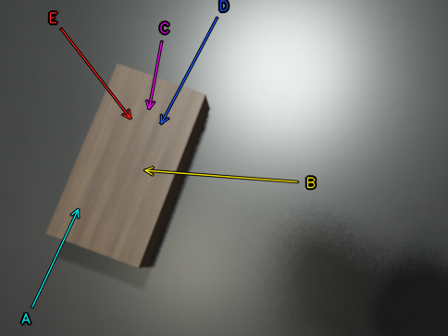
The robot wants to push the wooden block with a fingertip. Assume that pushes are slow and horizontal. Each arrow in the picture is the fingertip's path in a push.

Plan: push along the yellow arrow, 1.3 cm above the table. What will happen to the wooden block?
It slides along with almost no turn.
